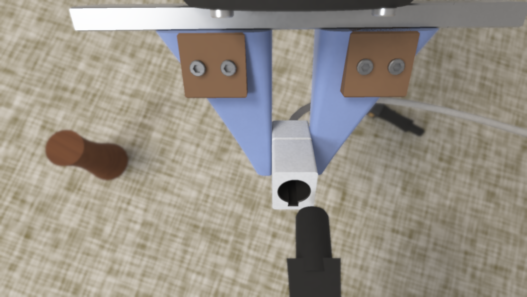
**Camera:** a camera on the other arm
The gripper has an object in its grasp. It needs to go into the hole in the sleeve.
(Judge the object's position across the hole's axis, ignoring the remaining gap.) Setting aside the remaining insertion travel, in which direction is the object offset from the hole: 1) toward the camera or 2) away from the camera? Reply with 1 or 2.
2
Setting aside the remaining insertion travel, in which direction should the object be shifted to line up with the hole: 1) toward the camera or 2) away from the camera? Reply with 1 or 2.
1
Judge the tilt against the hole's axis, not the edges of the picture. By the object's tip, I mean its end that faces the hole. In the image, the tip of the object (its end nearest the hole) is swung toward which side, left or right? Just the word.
right
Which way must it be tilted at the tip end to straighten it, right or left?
left
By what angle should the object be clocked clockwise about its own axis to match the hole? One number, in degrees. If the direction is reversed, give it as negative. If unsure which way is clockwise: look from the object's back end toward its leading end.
9.1
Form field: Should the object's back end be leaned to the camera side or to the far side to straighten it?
The back end should be leaned 8.9° to the camera side.
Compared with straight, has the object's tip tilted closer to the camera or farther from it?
Closer to the camera.
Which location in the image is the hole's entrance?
(294, 191)
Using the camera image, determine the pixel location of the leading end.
(311, 213)
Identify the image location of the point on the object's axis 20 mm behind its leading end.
(315, 293)
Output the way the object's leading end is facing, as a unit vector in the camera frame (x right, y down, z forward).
[0.07, -0.74, 0.67]
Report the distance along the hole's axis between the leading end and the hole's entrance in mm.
7.7 mm
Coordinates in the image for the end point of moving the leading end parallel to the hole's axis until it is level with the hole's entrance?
(308, 192)
